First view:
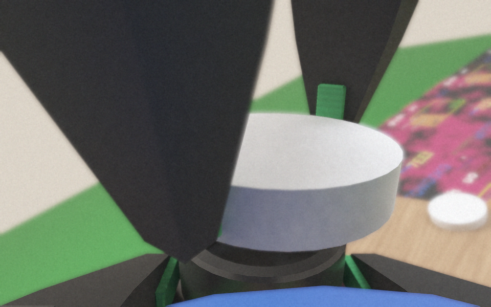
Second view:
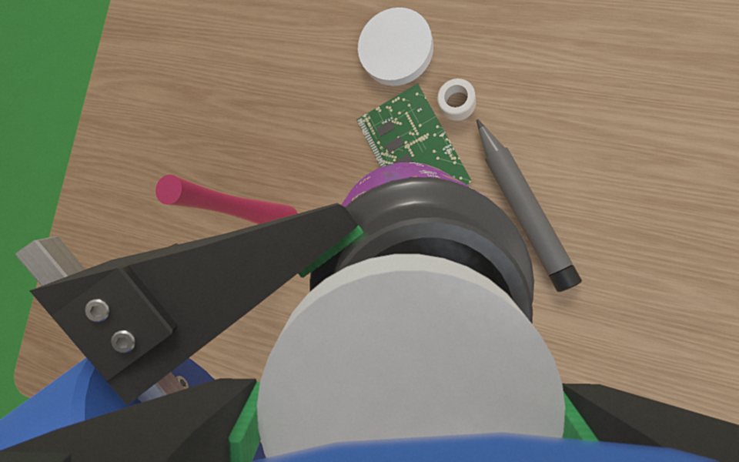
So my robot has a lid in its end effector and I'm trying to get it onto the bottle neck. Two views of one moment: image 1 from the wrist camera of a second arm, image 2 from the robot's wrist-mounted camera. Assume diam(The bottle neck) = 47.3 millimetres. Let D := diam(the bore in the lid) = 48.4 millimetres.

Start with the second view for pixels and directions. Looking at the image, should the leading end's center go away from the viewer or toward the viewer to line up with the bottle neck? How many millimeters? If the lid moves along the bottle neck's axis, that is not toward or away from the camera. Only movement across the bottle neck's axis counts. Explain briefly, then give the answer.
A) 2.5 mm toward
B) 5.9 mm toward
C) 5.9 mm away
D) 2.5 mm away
The second view: leading end at [406, 385], bottle neck at [428, 321]
The first view: leading end at [274, 183], bottle neck at [261, 220]
Let g be the gap along the axis, d the offset away from the second view's camera, and s the offset to the right in the second view
s ≈ -6.9 mm
In the second view it looks 11.0 mm out along the axis: 0.38 g + 0.92 d + 0.07 s = 11.0
In the first view it looks 8.9 mm out along the axis: 0.85 g - 0.2 d + 0.49 s = 8.9
Solving: g = 15.8 mm, d = 5.9 mm
So: B

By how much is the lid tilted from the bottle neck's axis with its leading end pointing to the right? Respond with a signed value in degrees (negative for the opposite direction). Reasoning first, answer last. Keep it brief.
Leading end at [406, 385]
10 mm back along its center line: [408, 414]
If it were straight, that would be at [408, 414]
The difference has a component of 0.0 px to the right
At about 5.66 px/mm, that's 0.0 / 5.66 = 0.0 mm
Its back end leans asin(0.0 / 10) = 0° that way
So: 0
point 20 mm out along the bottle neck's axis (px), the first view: [262, 154]
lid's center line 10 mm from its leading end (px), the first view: [275, 144]
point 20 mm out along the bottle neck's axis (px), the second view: [438, 361]
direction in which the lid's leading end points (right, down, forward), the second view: [0.03, -0.18, 0.98]
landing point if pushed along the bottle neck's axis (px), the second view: [402, 350]
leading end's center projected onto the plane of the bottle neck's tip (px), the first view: [272, 239]
